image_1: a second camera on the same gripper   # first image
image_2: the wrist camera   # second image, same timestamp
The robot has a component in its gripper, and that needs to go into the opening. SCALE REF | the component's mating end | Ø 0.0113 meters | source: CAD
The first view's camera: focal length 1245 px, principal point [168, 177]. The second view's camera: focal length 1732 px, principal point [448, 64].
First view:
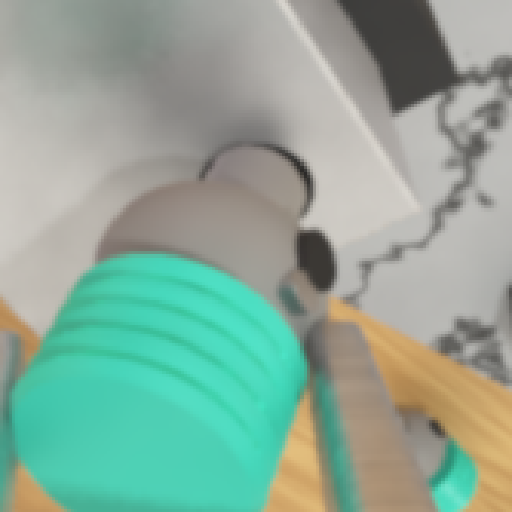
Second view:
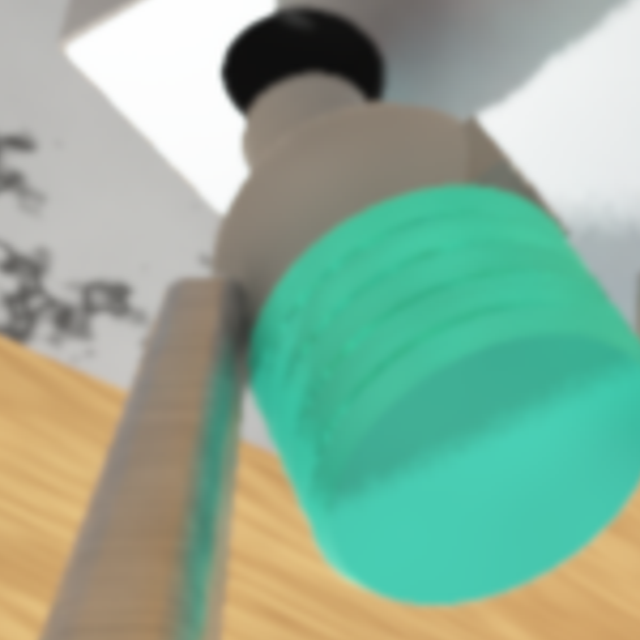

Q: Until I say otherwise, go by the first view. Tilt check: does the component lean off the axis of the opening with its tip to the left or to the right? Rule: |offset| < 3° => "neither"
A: Right
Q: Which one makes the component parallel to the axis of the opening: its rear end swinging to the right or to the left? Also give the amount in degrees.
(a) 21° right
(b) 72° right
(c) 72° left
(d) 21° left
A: a
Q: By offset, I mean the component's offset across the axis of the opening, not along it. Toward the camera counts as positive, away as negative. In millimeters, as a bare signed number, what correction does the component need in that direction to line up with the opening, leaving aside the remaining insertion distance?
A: -3
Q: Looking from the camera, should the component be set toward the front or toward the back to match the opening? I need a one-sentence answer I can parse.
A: It should be set toward the back.
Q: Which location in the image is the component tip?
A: [258, 184]
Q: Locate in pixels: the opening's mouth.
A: [254, 193]
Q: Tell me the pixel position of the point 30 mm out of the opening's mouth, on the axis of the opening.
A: [278, 380]
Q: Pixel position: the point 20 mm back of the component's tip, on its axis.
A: [203, 305]
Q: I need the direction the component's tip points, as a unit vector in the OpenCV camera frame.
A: [0.33, -0.61, 0.72]
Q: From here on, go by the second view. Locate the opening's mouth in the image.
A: [302, 76]
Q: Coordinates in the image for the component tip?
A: [302, 130]
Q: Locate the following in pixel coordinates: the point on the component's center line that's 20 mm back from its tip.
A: [385, 275]
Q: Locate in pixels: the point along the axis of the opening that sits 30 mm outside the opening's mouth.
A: [283, 337]
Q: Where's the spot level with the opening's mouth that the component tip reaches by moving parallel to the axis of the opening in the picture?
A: [304, 108]
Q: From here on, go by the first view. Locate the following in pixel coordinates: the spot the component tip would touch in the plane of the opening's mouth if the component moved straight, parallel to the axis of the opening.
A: [256, 169]
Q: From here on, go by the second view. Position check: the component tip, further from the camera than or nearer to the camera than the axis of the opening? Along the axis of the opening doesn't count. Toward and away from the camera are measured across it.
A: Further
